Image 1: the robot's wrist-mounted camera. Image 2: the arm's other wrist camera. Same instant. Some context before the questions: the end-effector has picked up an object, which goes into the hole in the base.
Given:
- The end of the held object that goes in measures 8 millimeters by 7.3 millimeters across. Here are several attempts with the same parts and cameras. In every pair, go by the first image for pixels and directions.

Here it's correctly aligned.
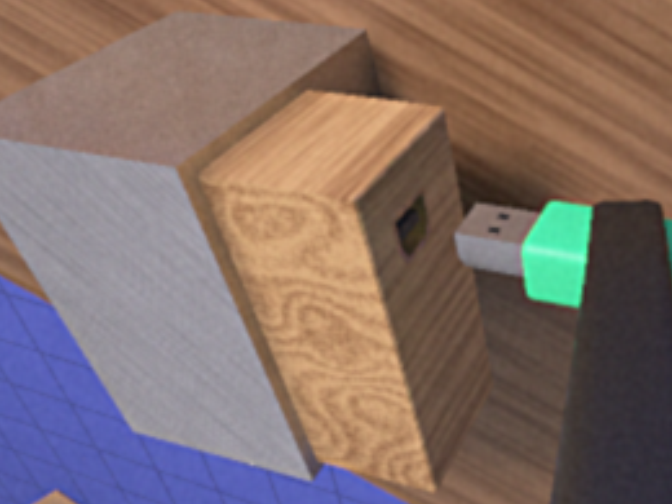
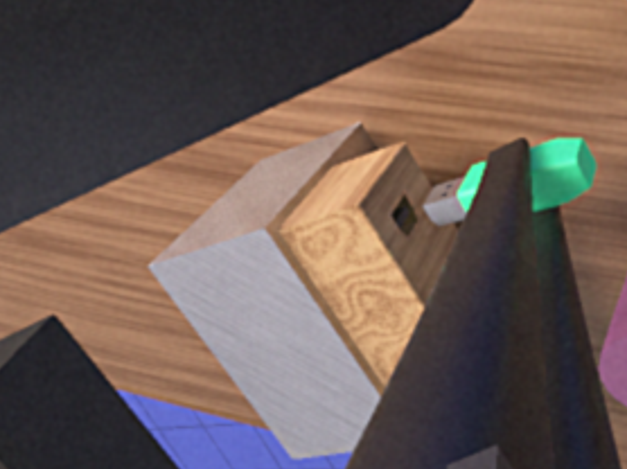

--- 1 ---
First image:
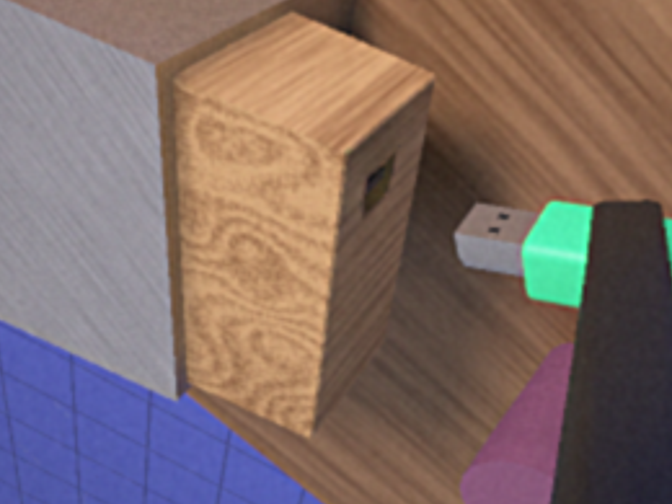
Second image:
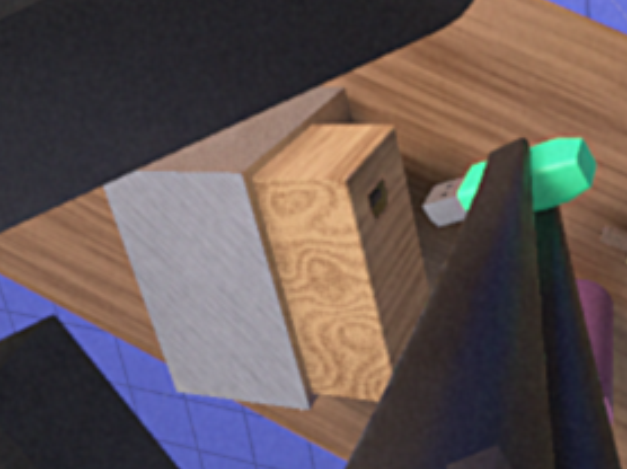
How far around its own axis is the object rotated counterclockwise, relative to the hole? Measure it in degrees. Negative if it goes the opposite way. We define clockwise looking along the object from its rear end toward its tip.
+3.3

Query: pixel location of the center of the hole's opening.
[378, 184]

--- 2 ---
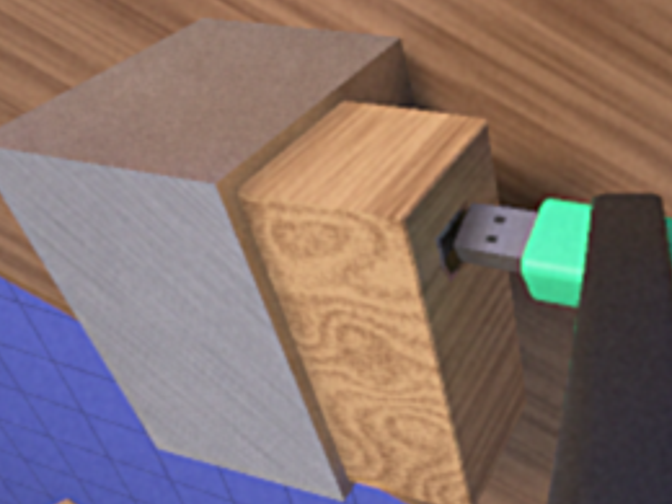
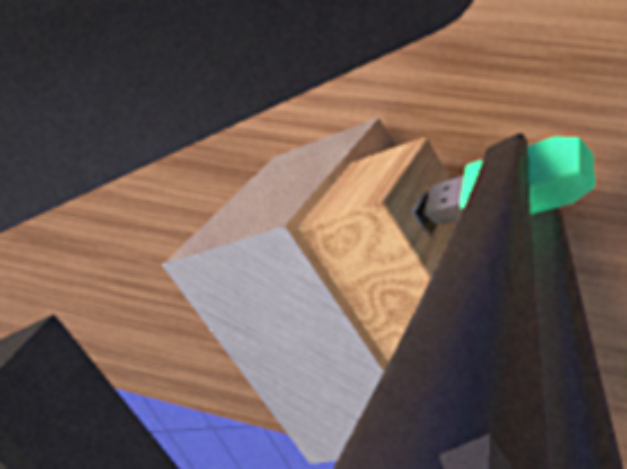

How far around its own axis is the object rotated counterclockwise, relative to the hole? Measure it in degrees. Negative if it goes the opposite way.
+20.2

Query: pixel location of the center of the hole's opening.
[456, 243]

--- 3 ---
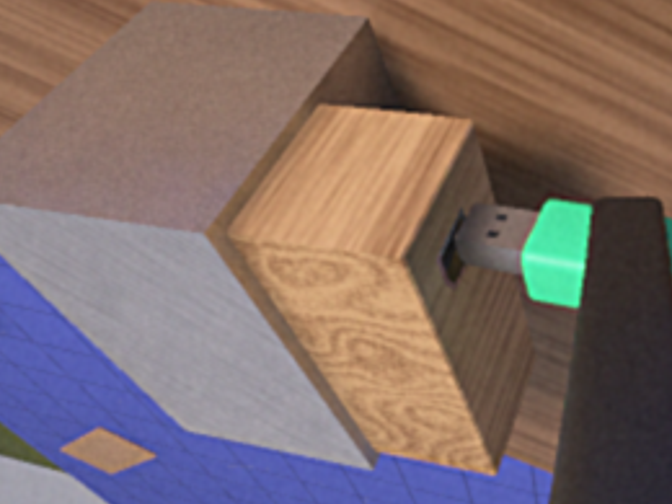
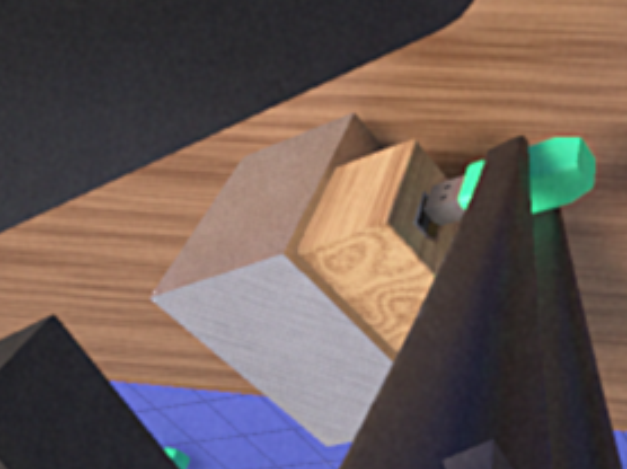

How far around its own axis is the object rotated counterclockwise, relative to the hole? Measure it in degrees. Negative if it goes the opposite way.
-1.9

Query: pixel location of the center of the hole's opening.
[456, 253]

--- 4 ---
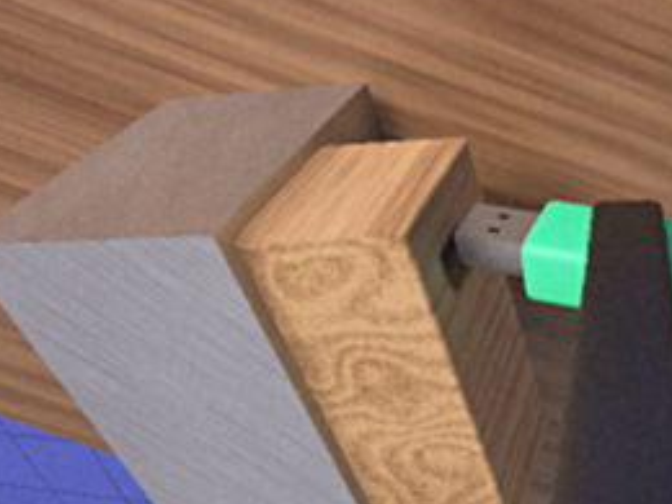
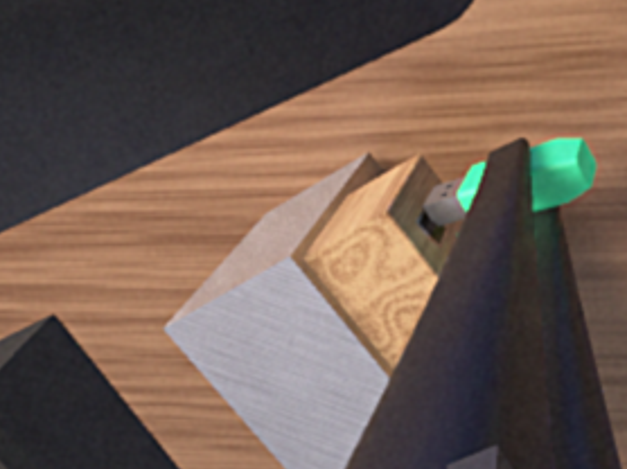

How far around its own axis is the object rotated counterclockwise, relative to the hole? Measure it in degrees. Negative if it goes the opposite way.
+1.5

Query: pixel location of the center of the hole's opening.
[456, 259]

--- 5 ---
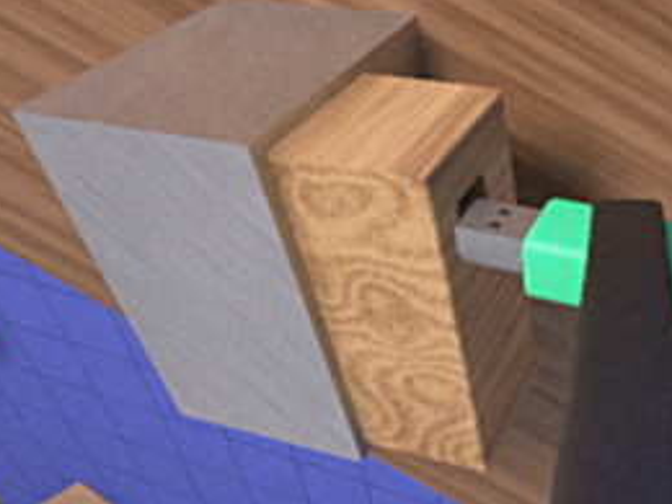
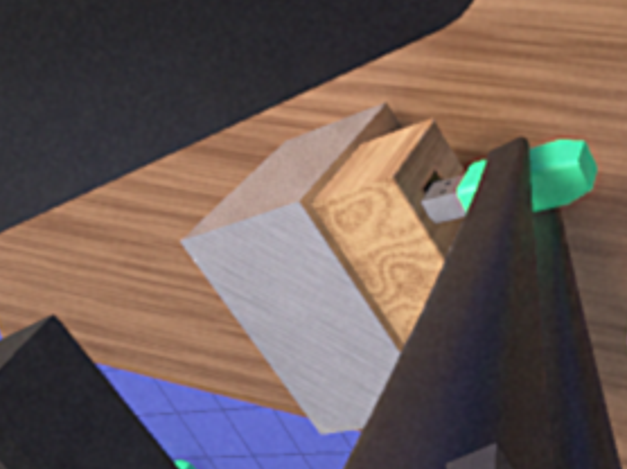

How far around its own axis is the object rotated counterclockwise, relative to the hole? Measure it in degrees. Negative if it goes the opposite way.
-2.0

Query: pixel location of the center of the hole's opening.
[473, 206]
